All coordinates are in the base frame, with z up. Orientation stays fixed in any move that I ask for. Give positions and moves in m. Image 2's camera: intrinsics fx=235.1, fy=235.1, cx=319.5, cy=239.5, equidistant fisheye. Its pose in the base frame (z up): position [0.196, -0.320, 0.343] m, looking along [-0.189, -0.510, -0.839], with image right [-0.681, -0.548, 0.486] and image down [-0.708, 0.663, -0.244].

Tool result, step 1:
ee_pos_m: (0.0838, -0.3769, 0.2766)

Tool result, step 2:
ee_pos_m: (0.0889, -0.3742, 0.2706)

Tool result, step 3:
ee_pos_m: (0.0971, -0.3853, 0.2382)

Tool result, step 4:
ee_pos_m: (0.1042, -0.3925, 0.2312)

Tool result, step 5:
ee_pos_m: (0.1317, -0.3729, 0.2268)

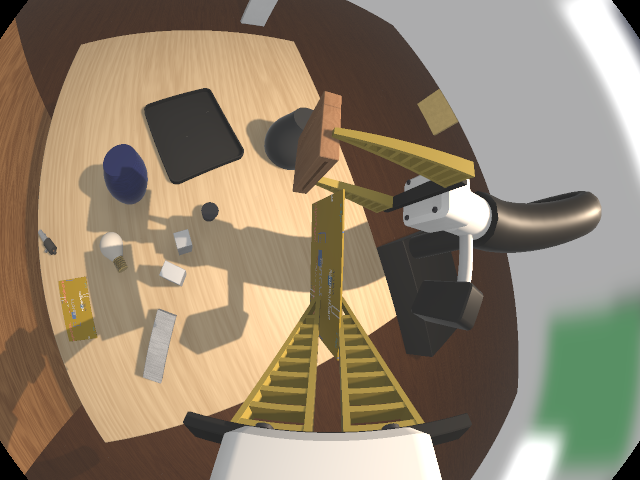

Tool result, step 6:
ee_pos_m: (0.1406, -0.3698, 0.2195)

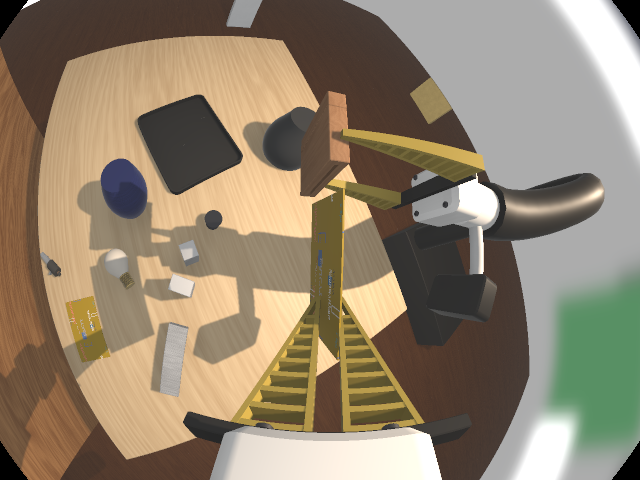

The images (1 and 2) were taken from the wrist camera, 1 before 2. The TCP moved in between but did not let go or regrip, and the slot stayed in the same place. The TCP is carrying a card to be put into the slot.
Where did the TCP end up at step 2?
(0.0889, -0.3742, 0.2706)
